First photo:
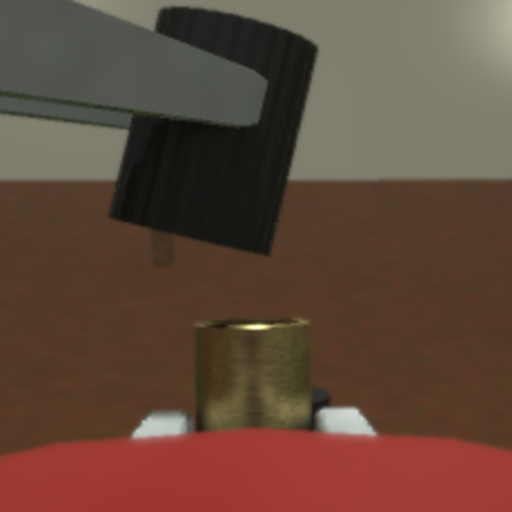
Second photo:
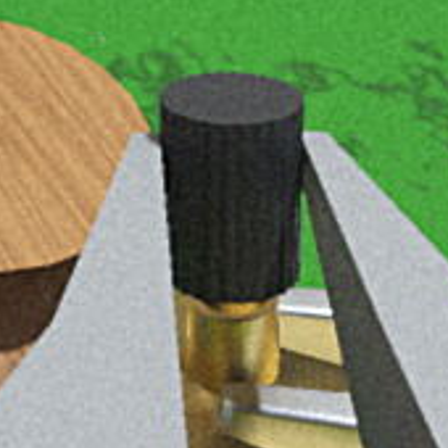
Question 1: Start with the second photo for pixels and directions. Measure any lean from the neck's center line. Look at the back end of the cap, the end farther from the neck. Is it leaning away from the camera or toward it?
Away
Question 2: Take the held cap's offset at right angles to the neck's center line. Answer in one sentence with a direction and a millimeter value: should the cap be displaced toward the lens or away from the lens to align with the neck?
It should be displaced 7.0 mm away from the lens.
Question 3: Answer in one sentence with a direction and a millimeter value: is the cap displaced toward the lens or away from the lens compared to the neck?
It is displaced 7.0 mm toward the lens.
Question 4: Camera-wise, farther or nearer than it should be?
Nearer
